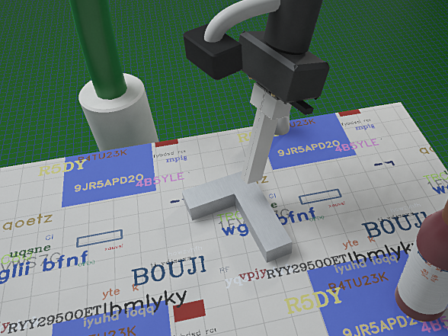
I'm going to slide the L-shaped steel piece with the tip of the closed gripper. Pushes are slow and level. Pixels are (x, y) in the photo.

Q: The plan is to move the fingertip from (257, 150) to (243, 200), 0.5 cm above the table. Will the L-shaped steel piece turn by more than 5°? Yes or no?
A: No
